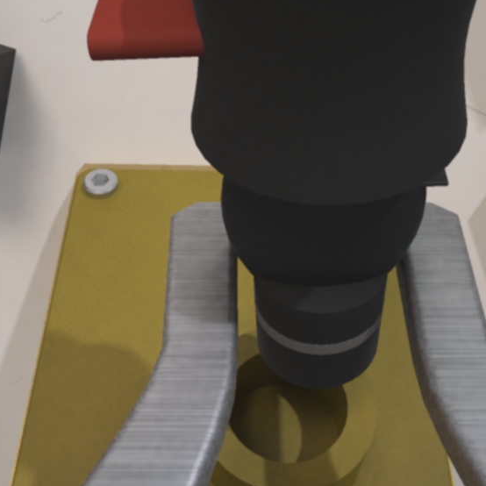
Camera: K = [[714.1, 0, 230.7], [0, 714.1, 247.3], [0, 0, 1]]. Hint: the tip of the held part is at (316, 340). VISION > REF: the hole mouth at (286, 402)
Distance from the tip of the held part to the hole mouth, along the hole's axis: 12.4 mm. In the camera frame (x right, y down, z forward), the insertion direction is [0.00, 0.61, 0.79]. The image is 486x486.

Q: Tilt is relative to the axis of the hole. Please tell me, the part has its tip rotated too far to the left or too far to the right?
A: Too far to the right.
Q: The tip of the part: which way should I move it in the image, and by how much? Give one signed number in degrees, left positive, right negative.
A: 5°
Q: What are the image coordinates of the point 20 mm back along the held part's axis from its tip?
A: (321, 218)
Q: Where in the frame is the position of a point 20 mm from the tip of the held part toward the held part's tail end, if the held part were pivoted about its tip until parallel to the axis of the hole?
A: (336, 234)
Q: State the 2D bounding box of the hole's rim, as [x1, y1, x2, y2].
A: [225, 349, 347, 462]
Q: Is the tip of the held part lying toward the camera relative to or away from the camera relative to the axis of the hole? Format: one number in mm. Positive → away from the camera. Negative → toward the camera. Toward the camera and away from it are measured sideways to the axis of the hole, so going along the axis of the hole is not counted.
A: 2.7
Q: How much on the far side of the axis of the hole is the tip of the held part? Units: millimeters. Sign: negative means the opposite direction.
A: 2.7
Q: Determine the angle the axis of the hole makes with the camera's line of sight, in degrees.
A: 26°
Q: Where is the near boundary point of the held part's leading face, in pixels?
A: (309, 388)
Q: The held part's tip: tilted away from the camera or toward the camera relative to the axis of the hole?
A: toward
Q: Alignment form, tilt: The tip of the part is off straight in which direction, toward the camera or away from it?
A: The tip is off straight by 5° toward the camera.
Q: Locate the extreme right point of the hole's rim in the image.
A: (347, 414)
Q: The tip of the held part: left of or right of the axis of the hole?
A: right
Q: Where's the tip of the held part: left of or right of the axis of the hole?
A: right
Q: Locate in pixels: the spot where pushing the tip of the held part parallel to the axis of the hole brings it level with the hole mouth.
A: (307, 388)
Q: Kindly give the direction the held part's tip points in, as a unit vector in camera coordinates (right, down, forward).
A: [0.06, 0.69, 0.72]
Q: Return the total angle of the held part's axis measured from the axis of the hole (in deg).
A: 7°
